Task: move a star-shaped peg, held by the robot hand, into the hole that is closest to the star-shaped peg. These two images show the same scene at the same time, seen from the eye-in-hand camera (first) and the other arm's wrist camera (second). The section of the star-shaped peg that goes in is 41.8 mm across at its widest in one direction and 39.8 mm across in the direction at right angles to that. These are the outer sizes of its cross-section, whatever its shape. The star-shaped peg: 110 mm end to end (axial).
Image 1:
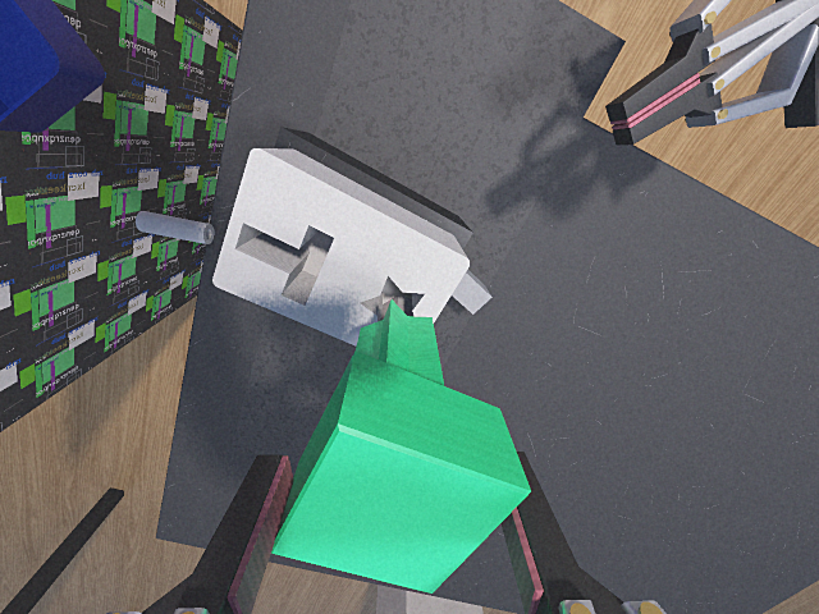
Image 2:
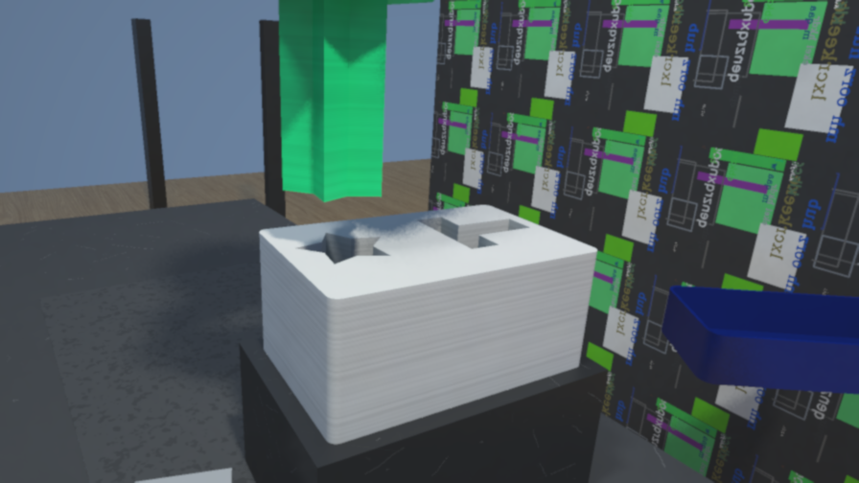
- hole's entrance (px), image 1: (393, 308)
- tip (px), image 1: (398, 332)
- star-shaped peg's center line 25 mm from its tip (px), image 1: (397, 356)
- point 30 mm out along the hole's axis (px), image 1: (392, 330)
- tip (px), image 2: (335, 189)
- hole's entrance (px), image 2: (345, 246)
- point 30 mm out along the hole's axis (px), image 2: (346, 181)
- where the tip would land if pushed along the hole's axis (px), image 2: (334, 246)
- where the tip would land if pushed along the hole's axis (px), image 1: (398, 313)
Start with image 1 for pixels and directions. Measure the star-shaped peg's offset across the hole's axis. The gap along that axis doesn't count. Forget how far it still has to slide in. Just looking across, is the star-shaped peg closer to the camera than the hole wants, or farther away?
farther away
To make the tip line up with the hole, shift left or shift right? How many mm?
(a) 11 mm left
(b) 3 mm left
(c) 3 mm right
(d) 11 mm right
b
